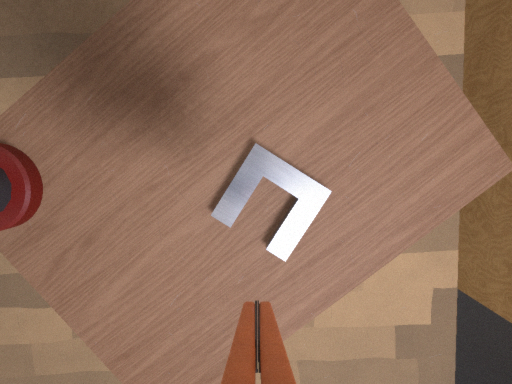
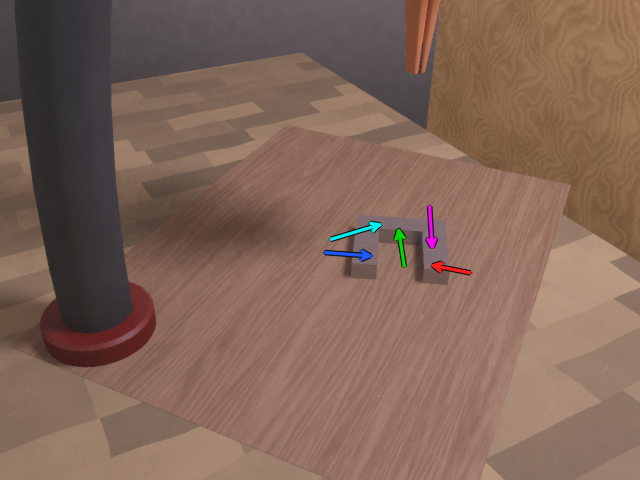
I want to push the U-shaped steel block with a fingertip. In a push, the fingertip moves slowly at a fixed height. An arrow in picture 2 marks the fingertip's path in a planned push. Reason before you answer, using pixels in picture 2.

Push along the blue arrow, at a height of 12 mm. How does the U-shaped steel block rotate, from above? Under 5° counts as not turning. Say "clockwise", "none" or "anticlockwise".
Center of mass: [400, 244]
Path: [325, 252] to [369, 255]
Looking along the push, its line passes 28 mm right of the center of mass.
Pushing on the right turns it counterclockwise.
Answer: anticlockwise
